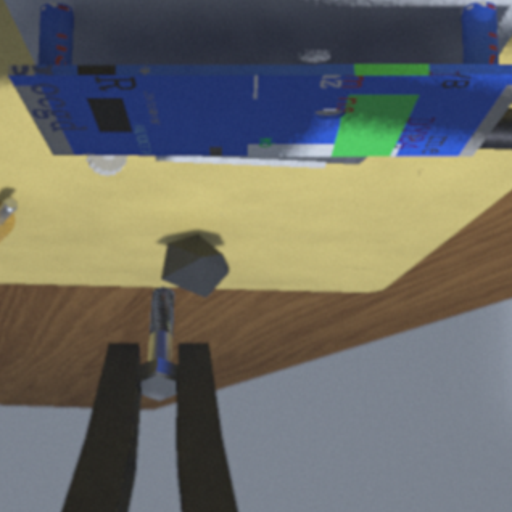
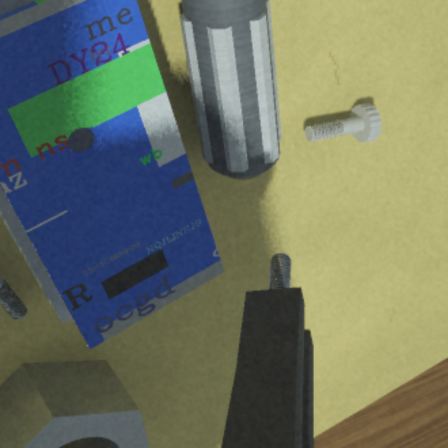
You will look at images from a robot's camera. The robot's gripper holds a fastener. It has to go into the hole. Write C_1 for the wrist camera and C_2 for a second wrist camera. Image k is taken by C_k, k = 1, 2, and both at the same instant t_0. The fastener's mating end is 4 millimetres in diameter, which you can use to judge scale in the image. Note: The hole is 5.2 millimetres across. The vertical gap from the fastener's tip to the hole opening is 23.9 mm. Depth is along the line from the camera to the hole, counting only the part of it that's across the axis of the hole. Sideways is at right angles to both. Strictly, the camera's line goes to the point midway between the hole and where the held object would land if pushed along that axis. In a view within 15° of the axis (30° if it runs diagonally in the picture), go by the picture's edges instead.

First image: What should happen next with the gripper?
Tilt the fastener's tail end 35 degrees farther from the camera, pivoting on its tip. Move the fastener 27.1 mm right and 21.5 mm closer to the camera. Then push it straight in.
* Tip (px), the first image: (163, 294)
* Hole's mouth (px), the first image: (329, 118)
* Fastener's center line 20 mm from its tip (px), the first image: (158, 381)
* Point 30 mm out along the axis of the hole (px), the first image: (331, 307)
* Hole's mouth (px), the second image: (83, 142)
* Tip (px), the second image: (281, 259)
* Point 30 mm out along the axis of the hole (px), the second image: (157, 228)
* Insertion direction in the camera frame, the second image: [-0.57, -0.54, 0.62]
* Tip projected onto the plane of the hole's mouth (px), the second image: (220, 198)
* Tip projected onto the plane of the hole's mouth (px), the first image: (166, 163)
